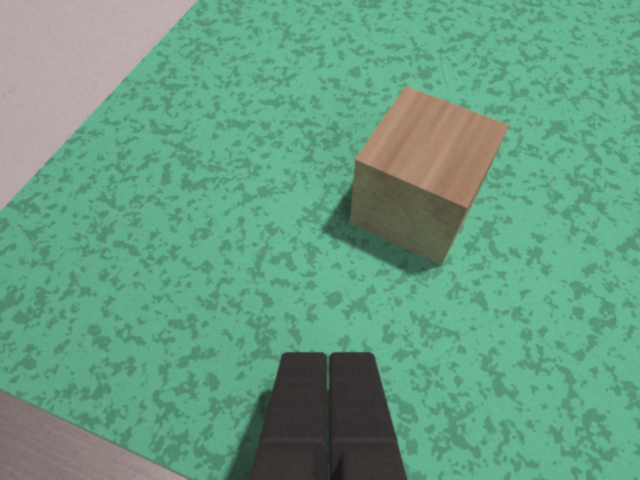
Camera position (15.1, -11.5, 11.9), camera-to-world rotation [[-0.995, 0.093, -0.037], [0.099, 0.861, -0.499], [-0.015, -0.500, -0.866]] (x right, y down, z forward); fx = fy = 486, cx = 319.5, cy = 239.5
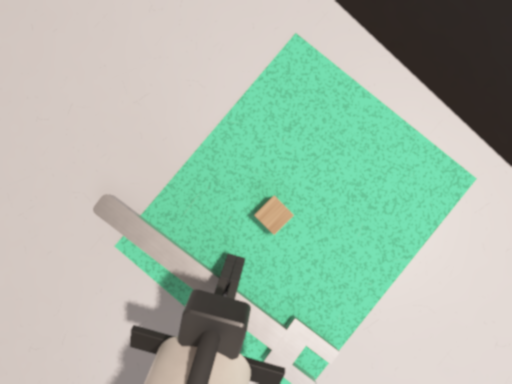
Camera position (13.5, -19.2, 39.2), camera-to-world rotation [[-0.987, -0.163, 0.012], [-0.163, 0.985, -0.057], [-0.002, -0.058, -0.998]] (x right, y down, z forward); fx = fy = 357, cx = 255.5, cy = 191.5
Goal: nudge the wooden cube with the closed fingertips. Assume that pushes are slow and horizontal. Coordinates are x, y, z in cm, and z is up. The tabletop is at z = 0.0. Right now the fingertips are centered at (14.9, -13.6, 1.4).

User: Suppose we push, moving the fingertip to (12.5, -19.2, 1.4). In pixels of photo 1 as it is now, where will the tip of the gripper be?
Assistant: (395, 179)

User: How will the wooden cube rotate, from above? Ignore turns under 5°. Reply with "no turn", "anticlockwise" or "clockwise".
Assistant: clockwise
